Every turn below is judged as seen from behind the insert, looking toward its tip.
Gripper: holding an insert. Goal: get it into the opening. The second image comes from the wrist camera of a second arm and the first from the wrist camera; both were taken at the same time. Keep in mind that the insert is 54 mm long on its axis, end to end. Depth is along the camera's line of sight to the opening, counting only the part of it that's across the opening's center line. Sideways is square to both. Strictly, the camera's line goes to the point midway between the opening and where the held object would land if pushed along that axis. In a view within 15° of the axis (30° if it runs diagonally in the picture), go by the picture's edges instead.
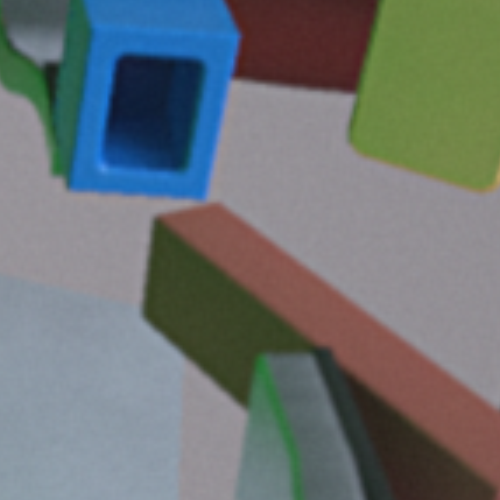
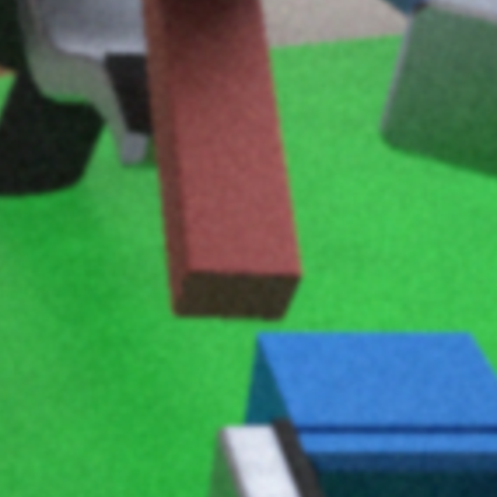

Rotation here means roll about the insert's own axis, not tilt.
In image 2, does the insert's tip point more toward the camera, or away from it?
toward
